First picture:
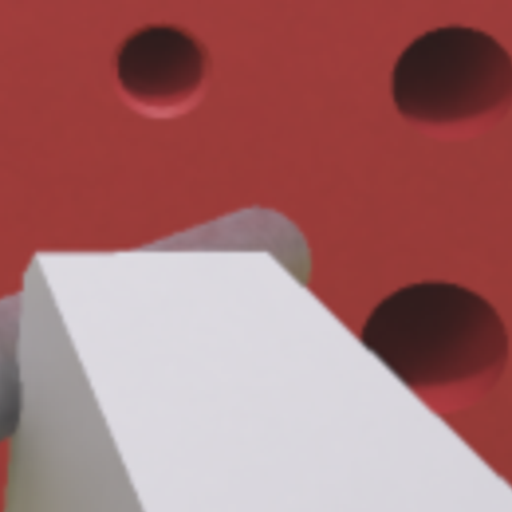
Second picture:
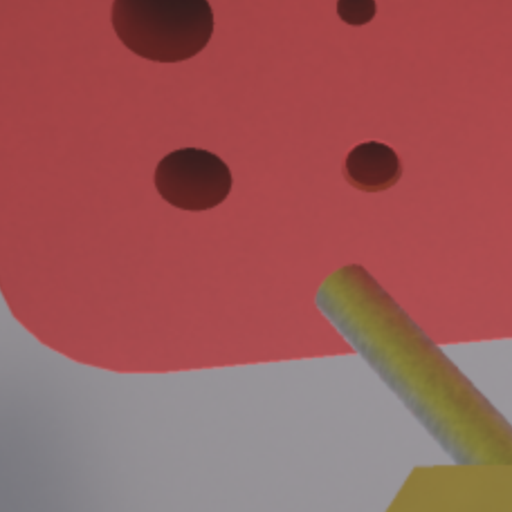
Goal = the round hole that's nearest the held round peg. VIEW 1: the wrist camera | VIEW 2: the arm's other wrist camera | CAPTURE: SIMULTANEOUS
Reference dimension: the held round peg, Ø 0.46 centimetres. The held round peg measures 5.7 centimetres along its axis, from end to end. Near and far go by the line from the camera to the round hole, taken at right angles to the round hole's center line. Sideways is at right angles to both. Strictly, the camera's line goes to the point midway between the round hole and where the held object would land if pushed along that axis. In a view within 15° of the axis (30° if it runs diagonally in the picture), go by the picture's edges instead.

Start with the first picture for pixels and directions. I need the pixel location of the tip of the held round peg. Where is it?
(262, 257)
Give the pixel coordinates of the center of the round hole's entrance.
(161, 70)
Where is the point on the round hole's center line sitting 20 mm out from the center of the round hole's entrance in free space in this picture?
(215, 226)
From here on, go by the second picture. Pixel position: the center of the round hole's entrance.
(372, 166)
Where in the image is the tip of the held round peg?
(341, 288)
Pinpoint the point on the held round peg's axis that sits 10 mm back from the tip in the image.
(416, 371)
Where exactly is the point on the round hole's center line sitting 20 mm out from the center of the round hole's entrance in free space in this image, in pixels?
(372, 297)
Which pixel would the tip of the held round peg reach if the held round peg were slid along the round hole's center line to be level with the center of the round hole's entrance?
(346, 155)
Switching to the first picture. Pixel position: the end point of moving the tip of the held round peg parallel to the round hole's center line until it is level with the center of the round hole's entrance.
(200, 94)
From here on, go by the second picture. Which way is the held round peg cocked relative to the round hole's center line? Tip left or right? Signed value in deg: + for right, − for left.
-33
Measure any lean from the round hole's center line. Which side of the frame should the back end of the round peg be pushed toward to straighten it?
Left
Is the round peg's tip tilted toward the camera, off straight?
Yes.
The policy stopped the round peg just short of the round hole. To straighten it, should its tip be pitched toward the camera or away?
Its tip should be pitched away from the camera.
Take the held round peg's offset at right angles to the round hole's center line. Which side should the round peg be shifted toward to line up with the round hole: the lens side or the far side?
the far side
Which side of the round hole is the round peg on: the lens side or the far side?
the lens side
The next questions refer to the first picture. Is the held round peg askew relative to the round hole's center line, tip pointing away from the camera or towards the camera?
away
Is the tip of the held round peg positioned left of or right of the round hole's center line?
right
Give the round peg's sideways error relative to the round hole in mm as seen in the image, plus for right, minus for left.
+1.6 mm
